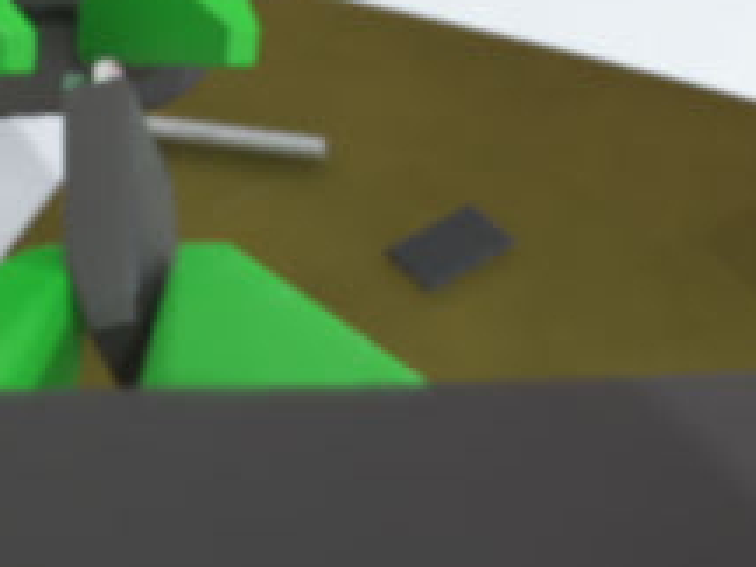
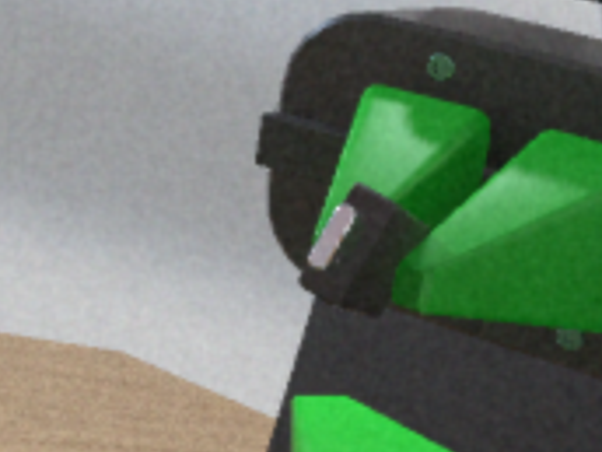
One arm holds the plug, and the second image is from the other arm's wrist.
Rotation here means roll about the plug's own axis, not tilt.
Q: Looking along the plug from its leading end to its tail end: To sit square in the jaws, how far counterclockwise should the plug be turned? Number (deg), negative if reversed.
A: 13
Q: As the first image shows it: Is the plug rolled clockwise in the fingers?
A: no
